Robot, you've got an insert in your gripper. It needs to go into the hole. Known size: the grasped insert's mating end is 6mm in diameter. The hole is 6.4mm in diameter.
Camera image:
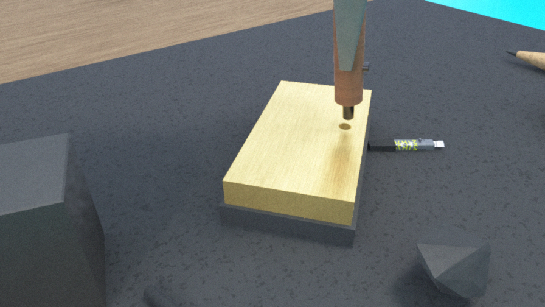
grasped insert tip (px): [348, 117]
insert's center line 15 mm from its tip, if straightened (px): [351, 90]
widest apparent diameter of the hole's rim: 12 px
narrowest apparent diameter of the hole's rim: 6 px
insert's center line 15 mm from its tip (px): [348, 91]
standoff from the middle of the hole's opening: 5.2 mm
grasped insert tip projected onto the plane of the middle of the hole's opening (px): [347, 125]
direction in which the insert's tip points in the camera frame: [0.11, 0.78, 0.62]
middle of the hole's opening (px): [345, 126]

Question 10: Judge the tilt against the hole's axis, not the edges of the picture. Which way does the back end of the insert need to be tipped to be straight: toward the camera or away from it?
The back end needs to be tipped away from the camera.

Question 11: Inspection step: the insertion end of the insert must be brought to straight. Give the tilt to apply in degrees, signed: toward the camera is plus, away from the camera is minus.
5°
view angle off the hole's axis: 60°
